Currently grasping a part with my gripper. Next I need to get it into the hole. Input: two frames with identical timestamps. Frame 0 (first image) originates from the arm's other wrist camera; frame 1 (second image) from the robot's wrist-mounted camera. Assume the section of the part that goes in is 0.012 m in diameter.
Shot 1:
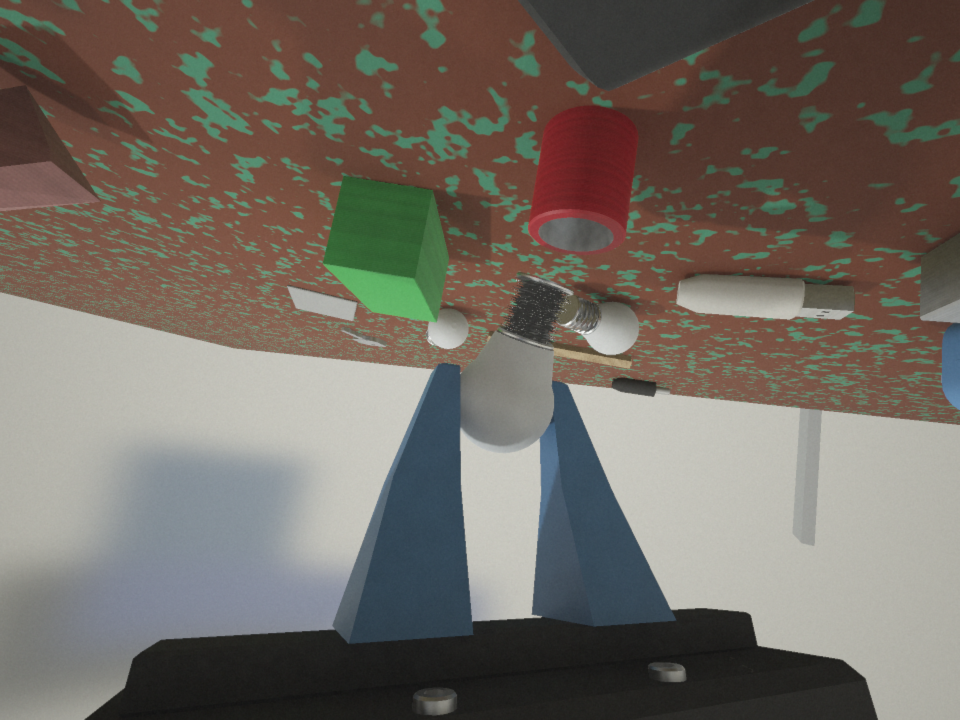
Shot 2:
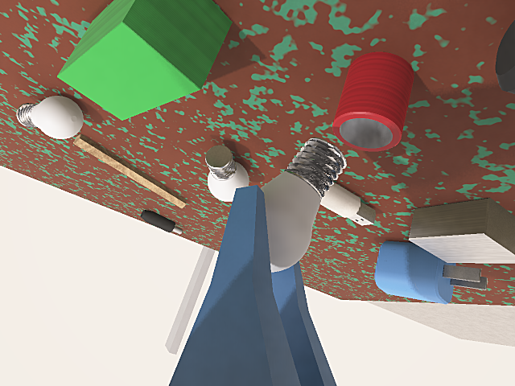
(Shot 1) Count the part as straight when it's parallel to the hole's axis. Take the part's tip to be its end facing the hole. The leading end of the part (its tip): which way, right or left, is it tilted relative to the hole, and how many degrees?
Right, 11.3°

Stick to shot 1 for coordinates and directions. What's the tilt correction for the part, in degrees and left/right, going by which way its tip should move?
11.3° left

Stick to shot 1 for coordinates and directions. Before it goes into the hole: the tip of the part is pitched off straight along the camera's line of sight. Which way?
Toward the lens

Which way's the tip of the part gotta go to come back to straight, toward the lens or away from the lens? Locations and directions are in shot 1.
Away

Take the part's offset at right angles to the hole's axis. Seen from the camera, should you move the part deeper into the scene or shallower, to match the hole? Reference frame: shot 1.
Shallower

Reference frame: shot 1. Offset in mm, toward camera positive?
-7 mm
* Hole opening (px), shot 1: [575, 235]
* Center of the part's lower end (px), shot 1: [545, 281]
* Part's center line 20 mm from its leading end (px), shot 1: [511, 378]
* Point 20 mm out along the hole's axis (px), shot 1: [559, 345]
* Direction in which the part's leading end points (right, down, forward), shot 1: [0.32, -0.94, -0.14]
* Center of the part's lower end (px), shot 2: [327, 152]
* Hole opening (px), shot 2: [365, 134]
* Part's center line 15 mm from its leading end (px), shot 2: [293, 197]
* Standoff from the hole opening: 7 mm
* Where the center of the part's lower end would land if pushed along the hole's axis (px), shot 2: [333, 130]
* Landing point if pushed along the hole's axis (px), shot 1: [550, 249]

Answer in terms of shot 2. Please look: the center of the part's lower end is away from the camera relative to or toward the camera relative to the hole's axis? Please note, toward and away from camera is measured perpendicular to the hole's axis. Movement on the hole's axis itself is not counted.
Away

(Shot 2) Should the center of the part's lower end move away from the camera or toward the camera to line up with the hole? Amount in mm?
2 mm toward
